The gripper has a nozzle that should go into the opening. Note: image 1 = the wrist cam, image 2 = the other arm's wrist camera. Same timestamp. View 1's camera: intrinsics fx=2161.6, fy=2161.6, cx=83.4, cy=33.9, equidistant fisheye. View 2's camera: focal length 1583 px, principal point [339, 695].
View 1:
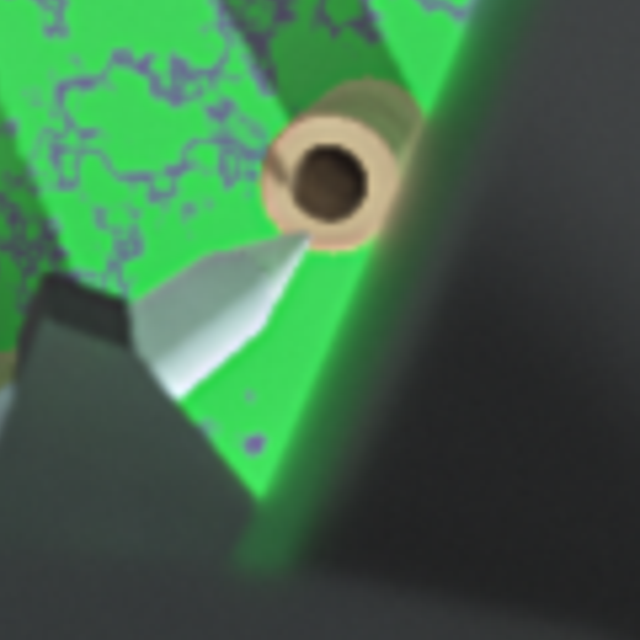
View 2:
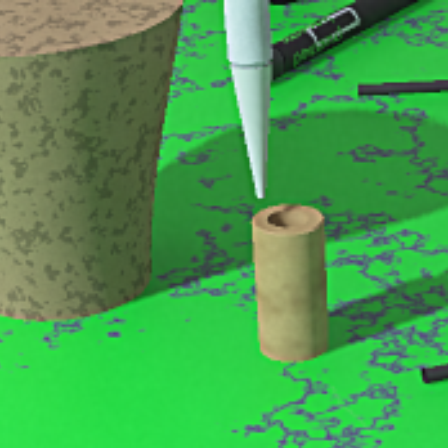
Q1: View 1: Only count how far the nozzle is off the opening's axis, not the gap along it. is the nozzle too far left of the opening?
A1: yes
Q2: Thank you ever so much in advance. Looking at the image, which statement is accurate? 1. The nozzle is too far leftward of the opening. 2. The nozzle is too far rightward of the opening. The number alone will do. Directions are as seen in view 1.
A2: 1
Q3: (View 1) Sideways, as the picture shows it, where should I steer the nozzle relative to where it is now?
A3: Further right
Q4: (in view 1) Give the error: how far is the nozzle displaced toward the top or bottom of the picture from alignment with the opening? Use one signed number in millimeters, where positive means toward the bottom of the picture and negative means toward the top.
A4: +5.2 mm
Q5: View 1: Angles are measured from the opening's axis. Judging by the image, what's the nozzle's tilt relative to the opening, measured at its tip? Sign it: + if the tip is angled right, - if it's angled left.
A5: 5°
